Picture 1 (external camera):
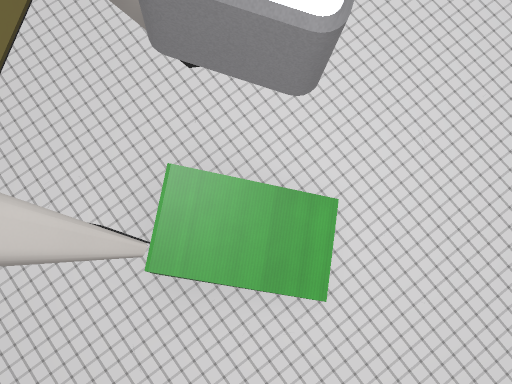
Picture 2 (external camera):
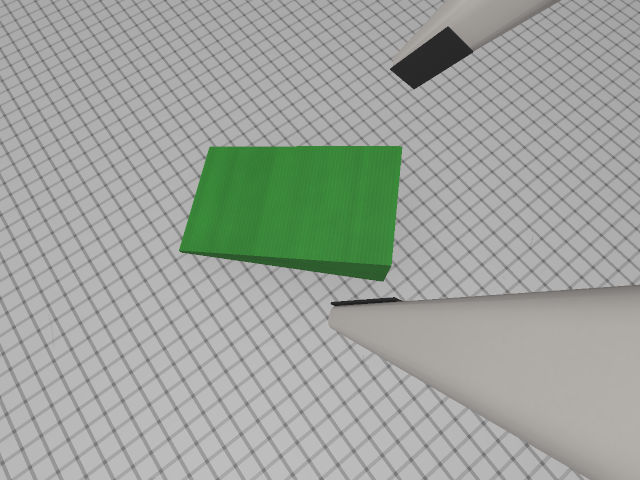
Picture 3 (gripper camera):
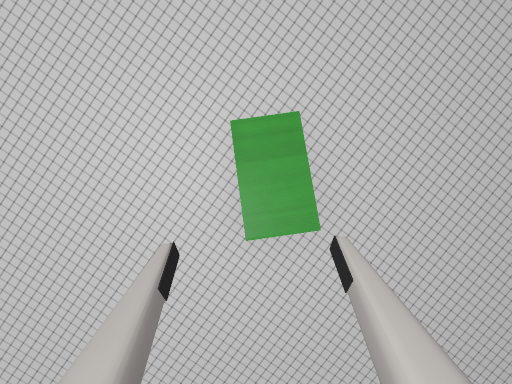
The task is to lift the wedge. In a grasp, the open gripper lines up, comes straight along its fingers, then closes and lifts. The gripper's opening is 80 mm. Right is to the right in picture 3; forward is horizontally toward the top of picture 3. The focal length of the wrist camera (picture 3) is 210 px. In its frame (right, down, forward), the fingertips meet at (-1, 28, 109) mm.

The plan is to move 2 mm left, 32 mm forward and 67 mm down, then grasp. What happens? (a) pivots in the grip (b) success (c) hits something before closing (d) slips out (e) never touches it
c

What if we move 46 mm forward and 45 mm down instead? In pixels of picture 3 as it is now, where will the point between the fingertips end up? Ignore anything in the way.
(253, 161)

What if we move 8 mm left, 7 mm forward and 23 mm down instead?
(240, 222)

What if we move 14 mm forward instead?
(254, 219)

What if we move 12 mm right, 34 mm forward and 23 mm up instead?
(286, 180)

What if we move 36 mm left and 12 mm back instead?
(185, 268)

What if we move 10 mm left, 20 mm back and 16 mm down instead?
(237, 269)

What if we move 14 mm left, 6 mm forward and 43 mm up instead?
(210, 271)
